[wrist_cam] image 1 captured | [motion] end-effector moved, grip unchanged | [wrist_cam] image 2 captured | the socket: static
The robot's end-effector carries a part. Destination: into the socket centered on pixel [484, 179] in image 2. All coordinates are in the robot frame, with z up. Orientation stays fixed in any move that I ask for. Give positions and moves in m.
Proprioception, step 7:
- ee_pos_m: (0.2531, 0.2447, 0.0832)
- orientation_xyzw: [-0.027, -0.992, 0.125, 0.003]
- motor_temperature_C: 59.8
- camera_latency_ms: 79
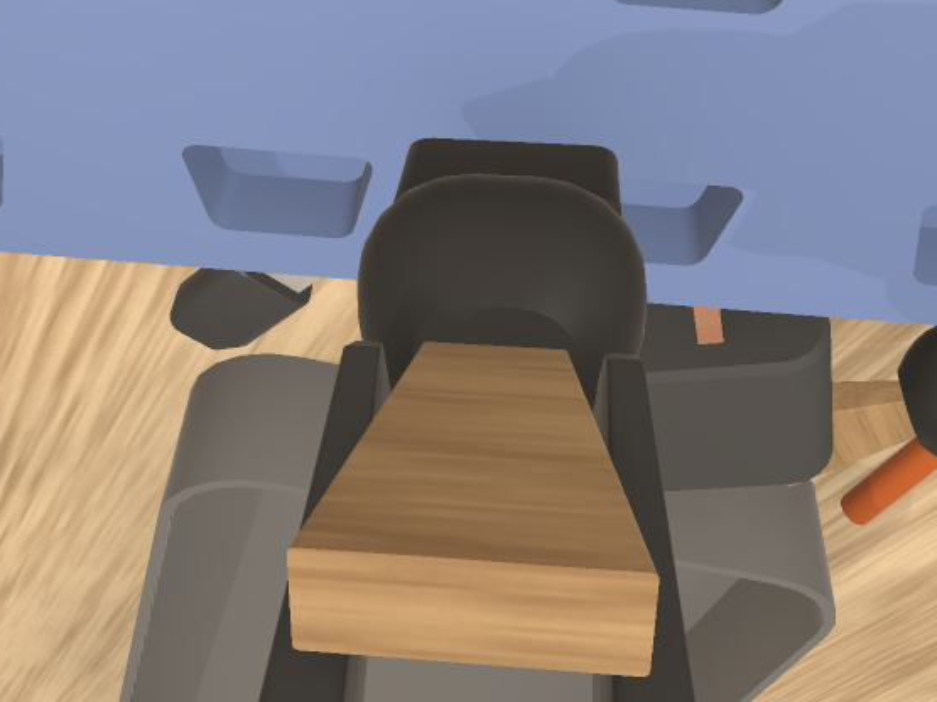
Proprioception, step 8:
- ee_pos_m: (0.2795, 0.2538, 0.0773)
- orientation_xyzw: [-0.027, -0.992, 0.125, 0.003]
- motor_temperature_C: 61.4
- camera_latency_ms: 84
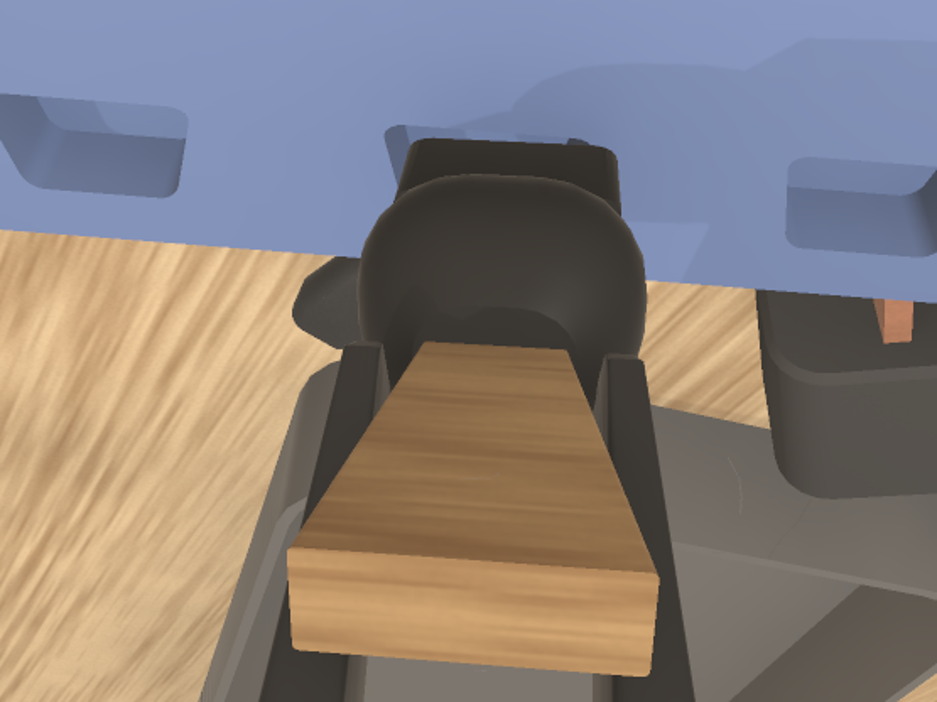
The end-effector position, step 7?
(0.2531, 0.2447, 0.0832)

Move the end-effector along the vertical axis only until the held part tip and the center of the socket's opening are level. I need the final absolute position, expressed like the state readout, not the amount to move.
(0.2795, 0.2538, 0.0745)

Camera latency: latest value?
84 ms
